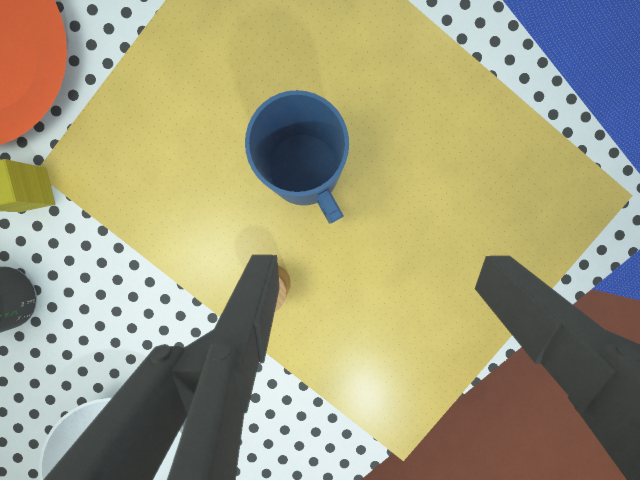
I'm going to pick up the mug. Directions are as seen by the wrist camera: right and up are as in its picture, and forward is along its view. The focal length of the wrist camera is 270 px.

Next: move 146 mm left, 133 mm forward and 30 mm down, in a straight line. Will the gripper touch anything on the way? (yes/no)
no

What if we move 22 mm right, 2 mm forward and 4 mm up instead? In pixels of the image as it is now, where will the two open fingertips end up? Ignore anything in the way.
(328, 263) and (525, 264)

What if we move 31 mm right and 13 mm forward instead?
(346, 268) and (527, 269)

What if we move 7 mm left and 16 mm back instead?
(253, 276) and (484, 277)

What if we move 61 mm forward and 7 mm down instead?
(292, 271) and (425, 272)

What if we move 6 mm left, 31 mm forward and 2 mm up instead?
(276, 261) and (436, 262)

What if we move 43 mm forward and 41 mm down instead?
(289, 331) and (437, 331)

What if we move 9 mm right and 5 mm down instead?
(298, 283) and (498, 284)
